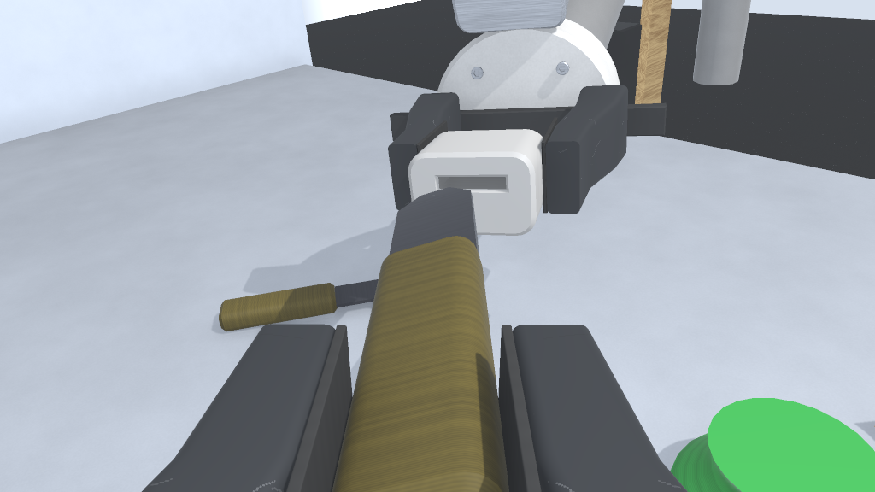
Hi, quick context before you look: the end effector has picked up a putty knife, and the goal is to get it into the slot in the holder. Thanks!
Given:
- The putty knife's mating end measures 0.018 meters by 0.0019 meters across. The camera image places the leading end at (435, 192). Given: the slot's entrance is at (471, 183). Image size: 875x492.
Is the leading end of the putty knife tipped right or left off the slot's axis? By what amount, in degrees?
16.0 degrees left

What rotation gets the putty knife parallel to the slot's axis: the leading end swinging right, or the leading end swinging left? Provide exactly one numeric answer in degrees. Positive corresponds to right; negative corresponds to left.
16.0

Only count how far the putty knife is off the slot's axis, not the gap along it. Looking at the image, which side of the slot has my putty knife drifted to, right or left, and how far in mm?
Left, 3.4 mm

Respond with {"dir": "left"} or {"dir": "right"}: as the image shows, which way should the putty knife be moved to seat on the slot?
{"dir": "right"}

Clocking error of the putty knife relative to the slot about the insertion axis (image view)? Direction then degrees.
CCW 12.1 deg

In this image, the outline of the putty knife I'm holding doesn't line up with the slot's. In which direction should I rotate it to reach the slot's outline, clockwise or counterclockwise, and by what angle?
Clockwise, 12.1°.

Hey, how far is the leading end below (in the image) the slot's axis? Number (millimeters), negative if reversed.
-5.3

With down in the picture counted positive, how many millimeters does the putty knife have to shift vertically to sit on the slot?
5.3 mm

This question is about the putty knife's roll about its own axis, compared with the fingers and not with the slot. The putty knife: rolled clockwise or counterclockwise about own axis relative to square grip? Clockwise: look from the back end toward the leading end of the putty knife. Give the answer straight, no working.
counterclockwise
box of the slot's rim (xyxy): [437, 177, 505, 190]
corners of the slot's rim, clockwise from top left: (437, 177), (505, 177), (505, 190), (438, 189)
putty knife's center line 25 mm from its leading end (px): (433, 233)
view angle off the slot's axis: 23.8 degrees
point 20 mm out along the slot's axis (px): (452, 209)
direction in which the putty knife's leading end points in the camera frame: [0.01, -0.42, 0.91]
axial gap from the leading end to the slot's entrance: 23.2 mm
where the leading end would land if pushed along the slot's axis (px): (459, 164)
